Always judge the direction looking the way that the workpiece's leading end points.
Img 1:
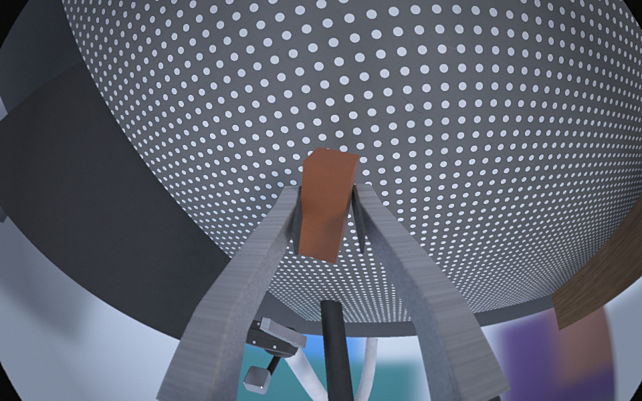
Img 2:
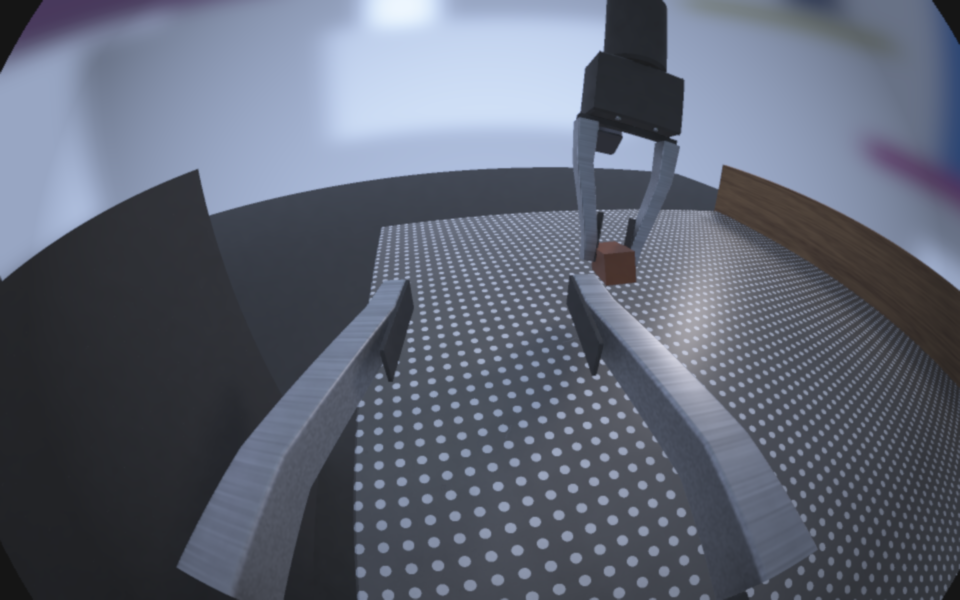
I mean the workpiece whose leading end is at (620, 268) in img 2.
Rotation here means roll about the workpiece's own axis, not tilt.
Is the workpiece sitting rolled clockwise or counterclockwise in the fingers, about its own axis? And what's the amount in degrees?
clockwise, 16°
